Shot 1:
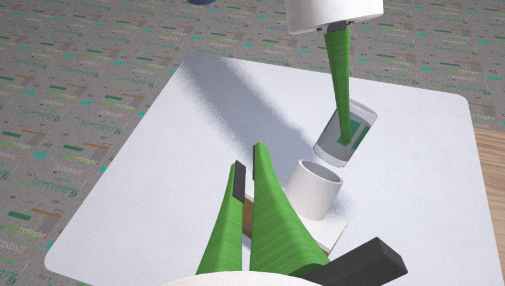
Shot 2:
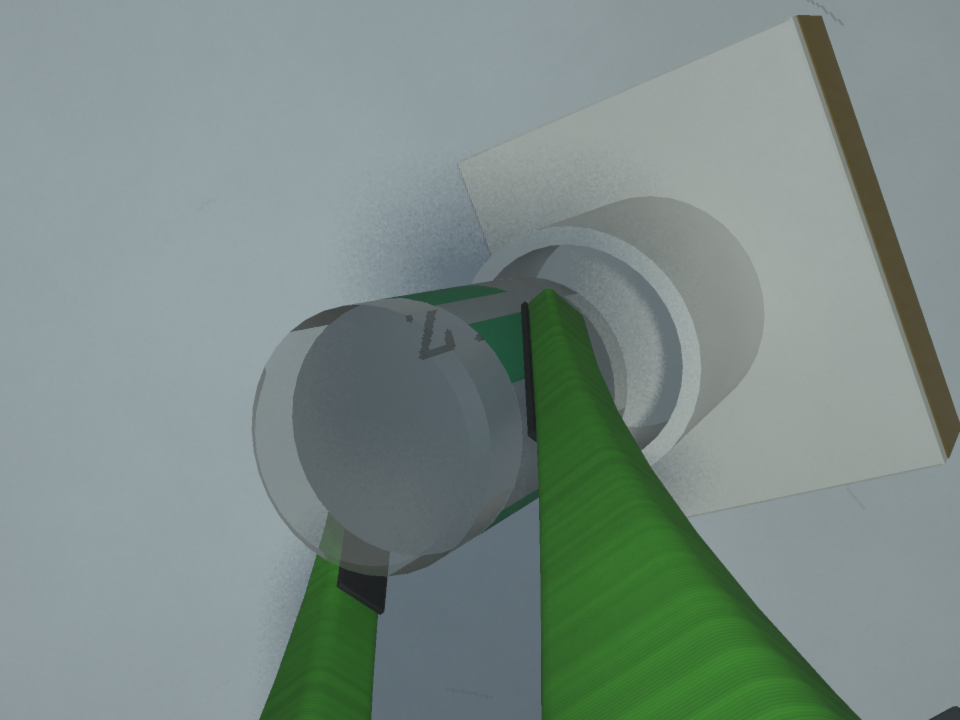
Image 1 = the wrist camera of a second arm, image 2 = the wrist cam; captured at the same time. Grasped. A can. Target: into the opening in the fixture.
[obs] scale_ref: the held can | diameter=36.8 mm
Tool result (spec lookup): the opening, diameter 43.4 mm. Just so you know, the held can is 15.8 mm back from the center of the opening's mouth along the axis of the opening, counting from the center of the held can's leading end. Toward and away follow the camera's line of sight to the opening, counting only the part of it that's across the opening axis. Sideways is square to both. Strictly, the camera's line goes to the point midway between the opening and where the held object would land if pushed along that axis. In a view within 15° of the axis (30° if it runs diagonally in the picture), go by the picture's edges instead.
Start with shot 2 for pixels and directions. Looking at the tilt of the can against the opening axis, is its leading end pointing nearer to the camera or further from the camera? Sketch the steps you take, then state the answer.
If it were straight, the can would be seen about 30° from end-on
It's seen about 24° from end-on
Its tail end leans 30 - 24 = 6° nearer to the camera, so its leading end points further from the camera
Answer: further
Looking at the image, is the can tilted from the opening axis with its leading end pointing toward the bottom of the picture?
yes
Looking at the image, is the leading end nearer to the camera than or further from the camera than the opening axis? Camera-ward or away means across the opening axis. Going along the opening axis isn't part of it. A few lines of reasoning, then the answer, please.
Shot 2: leading end at (532, 379), opening at (572, 357)
Shot 1: leading end at (328, 157), opening at (320, 171)
Let g be the gap along the axis, d the offset away from shot 2's camera, and s the offset downward in shot 2
s ≈ -0.5 mm
In shot 2 it looks 8.2 mm out along the axis: 0.47 g + 0.88 d = 8.2
In shot 1 it looks 15.5 mm out along the axis: 0.97 g + 0.25 d - 0.01 s = 15.5
Solving: g = 15.7 mm, d = 0.9 mm
Answer: further
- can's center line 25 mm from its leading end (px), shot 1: (341, 137)
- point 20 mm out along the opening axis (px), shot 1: (329, 154)
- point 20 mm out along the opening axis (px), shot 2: (527, 385)
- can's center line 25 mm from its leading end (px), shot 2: (472, 401)
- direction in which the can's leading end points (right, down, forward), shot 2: [0.42, -0.13, 0.90]
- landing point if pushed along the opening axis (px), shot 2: (567, 357)
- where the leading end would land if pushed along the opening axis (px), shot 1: (321, 171)
